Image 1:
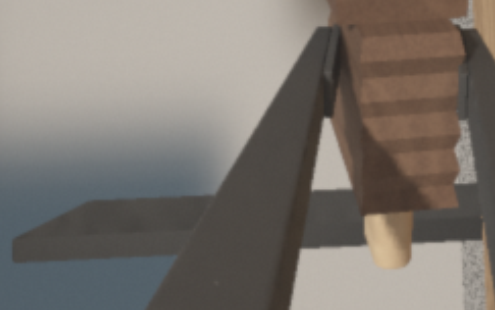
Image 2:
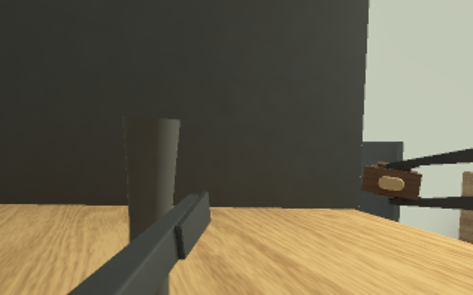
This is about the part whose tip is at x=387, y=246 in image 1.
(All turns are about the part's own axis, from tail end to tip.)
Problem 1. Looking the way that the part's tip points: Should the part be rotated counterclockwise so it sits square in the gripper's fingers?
no
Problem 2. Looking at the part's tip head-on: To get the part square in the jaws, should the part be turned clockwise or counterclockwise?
counterclockwise
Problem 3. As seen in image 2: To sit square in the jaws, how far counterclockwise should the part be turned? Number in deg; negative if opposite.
12
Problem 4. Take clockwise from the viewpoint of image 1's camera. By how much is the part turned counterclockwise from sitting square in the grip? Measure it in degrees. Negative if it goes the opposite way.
12
